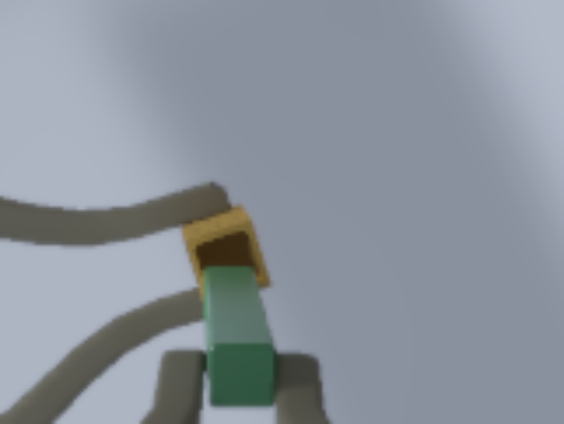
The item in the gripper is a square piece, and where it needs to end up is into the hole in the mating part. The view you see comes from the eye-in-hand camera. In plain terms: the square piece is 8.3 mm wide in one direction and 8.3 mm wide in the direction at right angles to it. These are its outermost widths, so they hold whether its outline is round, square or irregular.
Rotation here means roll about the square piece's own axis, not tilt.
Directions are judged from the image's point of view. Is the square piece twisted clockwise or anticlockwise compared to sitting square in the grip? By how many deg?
2 deg anticlockwise
